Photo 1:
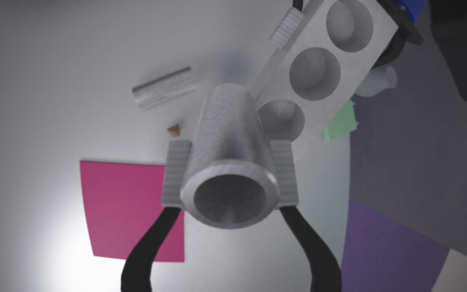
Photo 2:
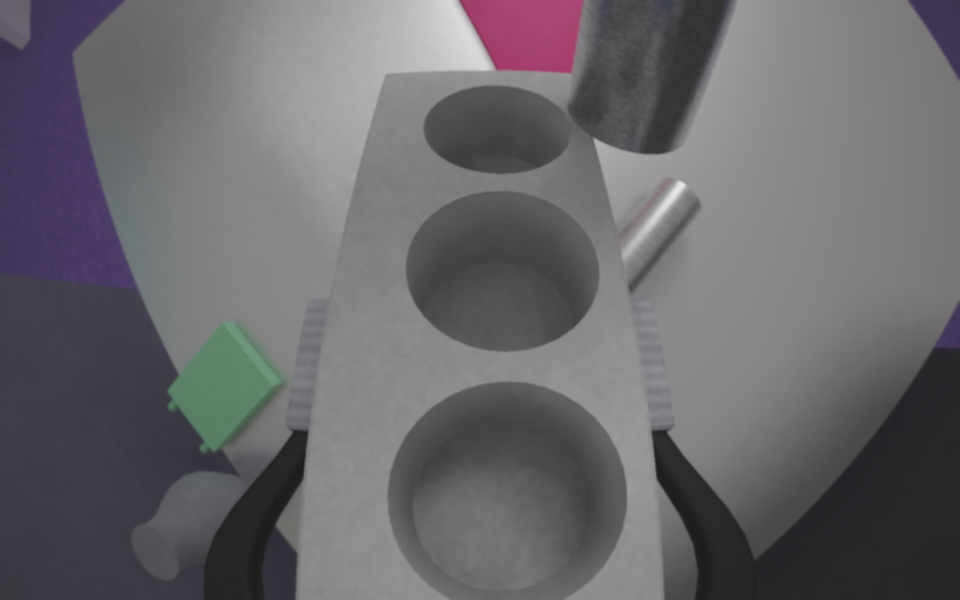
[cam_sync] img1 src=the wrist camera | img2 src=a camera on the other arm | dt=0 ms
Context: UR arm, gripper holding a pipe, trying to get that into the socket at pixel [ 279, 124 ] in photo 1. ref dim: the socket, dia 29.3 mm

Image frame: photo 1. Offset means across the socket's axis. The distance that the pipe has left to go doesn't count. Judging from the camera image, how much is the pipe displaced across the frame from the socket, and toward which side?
23.8 mm toward the left

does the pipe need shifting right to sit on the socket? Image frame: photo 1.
yes

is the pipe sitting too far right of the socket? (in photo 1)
no

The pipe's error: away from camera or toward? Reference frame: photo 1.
Toward the camera.

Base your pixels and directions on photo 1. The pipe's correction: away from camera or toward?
Away from the camera.
